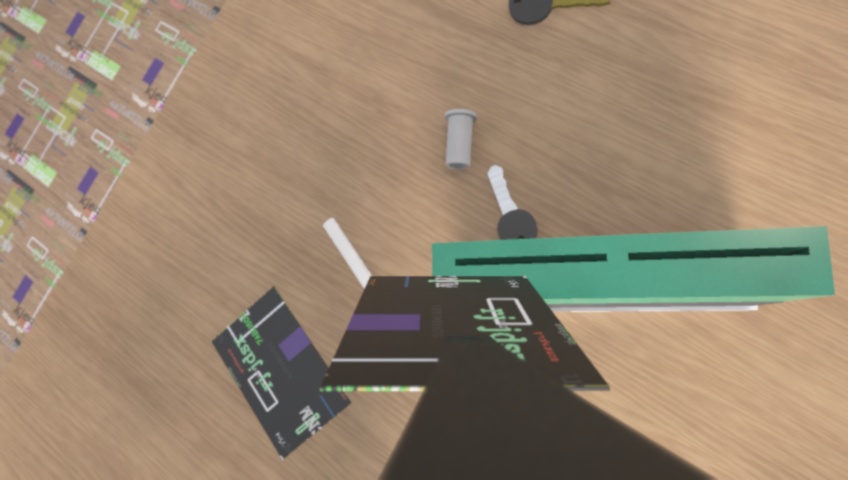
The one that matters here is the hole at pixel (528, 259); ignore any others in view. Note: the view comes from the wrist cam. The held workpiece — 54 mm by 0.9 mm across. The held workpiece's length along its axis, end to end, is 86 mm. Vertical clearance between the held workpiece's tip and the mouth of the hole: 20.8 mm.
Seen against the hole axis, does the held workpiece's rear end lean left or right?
Right
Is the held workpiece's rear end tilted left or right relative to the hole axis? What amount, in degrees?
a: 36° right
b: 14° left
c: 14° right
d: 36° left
c
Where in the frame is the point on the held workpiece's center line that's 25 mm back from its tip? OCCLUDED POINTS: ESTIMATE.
x=450, y=297
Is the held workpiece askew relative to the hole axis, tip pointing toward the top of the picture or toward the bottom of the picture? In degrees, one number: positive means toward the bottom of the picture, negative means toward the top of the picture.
-19
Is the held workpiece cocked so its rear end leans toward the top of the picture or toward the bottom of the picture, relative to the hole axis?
Down
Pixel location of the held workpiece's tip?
x=447, y=277
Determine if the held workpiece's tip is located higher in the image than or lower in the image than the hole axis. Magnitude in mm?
8 mm lower
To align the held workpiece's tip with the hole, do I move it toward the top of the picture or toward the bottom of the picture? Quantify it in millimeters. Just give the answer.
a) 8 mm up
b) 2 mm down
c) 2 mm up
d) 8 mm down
a
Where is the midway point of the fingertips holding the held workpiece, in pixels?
x=467, y=367
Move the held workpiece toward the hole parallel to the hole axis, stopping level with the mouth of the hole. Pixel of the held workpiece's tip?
x=460, y=282
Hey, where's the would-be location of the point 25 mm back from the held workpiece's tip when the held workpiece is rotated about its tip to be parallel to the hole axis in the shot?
x=429, y=270
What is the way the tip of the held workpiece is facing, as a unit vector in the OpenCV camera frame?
[0.00, -0.18, 0.98]
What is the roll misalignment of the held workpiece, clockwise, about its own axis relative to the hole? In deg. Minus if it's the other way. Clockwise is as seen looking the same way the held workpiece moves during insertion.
3
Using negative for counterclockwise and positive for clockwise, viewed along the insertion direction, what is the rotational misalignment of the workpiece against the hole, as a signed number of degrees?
+3°
